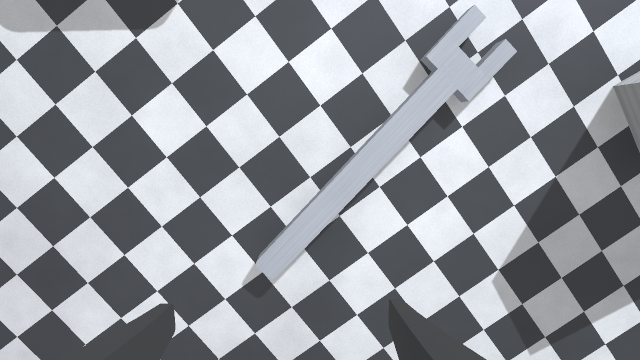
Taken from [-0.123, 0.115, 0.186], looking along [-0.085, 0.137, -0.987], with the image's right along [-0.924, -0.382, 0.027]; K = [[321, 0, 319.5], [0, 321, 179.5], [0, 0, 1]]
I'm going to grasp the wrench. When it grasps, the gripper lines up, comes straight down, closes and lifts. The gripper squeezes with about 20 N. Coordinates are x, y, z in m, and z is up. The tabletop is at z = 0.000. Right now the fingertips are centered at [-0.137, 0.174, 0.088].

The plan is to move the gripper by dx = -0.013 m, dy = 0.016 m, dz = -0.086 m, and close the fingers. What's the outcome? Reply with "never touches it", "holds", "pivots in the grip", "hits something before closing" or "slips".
pivots in the grip

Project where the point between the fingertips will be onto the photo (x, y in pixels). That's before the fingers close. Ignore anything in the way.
[305, 263]
